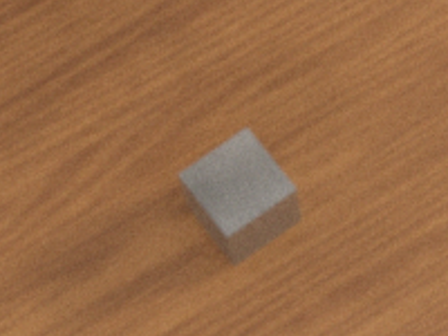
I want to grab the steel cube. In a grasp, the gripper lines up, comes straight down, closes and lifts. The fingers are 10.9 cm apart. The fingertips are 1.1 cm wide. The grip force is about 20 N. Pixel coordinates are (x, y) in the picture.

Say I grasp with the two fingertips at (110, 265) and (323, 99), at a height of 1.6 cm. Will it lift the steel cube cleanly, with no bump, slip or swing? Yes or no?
Yes
